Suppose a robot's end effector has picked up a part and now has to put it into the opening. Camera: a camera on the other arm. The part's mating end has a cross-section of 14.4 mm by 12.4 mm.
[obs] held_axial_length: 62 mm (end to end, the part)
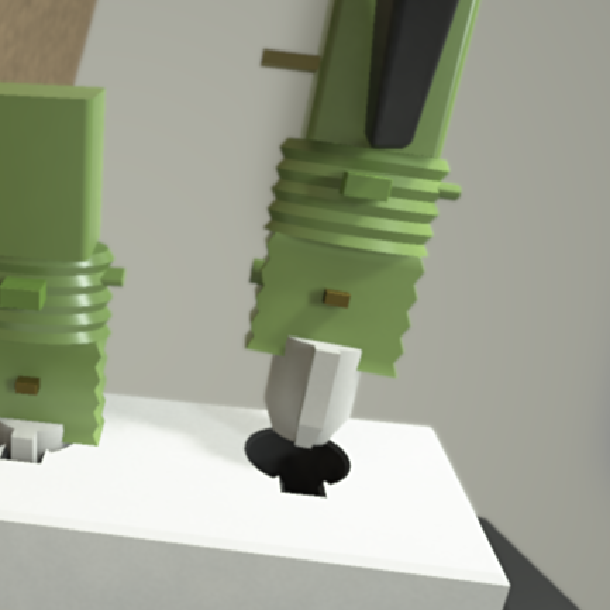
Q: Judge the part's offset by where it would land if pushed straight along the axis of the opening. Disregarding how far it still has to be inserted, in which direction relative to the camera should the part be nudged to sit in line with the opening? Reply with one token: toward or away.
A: toward
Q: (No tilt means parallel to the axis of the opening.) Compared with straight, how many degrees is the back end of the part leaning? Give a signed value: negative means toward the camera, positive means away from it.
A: +11°
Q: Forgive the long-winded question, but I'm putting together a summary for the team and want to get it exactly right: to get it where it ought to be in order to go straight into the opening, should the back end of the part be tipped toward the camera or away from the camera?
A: Toward
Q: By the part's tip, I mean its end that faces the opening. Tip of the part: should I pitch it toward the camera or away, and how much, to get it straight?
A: Away, 11°
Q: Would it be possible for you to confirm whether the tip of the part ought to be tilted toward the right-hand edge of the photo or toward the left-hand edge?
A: It ought to be tilted toward the right-hand edge.
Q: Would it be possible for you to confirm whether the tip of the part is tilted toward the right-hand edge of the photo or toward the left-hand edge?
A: It is tilted toward the left-hand edge.
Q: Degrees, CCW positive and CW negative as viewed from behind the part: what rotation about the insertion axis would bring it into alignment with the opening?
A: 4°
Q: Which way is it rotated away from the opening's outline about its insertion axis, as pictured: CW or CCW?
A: CW
